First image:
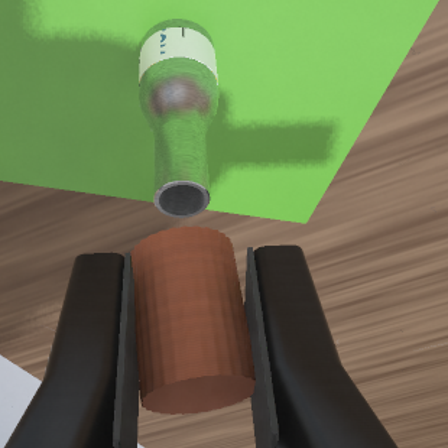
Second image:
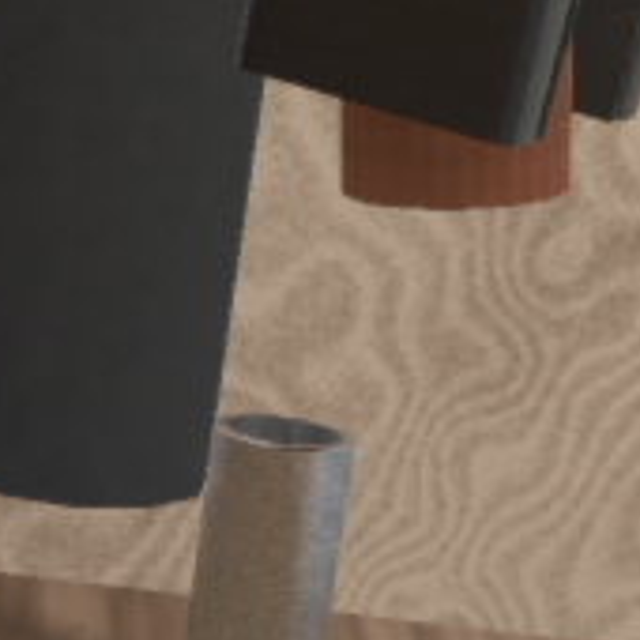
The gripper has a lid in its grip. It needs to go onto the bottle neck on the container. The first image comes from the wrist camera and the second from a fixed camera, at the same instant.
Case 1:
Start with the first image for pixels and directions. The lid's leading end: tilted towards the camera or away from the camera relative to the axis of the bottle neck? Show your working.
If it were straight, the lid would be seen about 54° from end-on
It's seen about 62° from end-on
Its rear end leans 62 - 54 = 8° away from the camera, so its leading end points towards the camera
Answer: towards
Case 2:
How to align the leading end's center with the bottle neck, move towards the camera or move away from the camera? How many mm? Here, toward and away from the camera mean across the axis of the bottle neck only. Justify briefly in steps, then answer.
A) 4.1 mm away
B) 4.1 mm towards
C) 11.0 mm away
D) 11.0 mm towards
The first image: leading end at [181, 253], bottle neck at [181, 200]
The second image: leading end at [455, 189], bottle neck at [286, 430]
Let g be the gap along the axis, d the offset away from the first image's camera, and s the offset to the right in the first image
s ≈ -0.4 mm
In the first image it looks 9.3 mm out along the axis: 0.75 g + 0.66 d = 9.3
In the second image it looks 10.5 mm across the axis (right is positive): -0.94 d - 0.35 s = 10.5
Solving: g = 22.1 mm, d = -11.0 mm
Answer: C
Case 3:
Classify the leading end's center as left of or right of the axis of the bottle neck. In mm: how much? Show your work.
Leading end at [181, 253], bottle neck at [181, 200]
Gap along the axis ≈ 22.0 mm
Pushed straight on, it lands at [179, 164]
Its miss has a component of 1.8 px left
Scale that way ≈ 4.85 px/mm
Offset = 1.8 / 4.85 = 0.4 mm
Answer: 0.4 mm left
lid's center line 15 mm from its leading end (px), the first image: [192, 335]
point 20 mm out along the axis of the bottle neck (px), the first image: [184, 279]
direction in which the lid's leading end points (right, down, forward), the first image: [-0.14, -0.79, 0.60]
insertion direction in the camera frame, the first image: [-0.05, -0.70, 0.71]
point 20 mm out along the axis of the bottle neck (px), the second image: [321, 188]
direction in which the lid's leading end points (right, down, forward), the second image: [0.03, 0.92, 0.39]
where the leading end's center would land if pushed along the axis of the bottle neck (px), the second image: [411, 458]
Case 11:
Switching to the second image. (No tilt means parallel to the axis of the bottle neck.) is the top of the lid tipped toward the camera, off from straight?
yes
